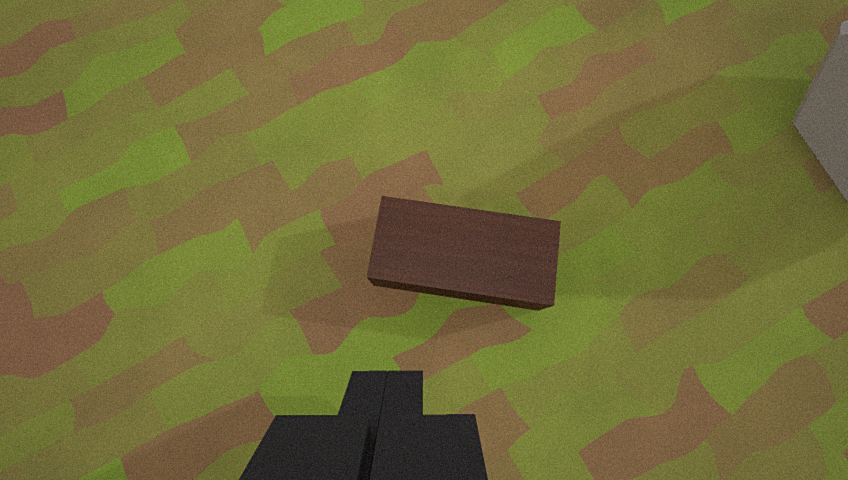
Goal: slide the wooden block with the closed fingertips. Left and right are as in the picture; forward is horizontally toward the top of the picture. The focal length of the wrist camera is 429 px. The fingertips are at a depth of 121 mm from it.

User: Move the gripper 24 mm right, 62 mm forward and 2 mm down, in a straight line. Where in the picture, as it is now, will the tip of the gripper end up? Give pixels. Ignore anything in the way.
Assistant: (468, 190)

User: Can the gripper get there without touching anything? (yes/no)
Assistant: no

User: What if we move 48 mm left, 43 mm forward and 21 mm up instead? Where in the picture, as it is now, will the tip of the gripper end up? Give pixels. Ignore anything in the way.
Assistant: (198, 229)
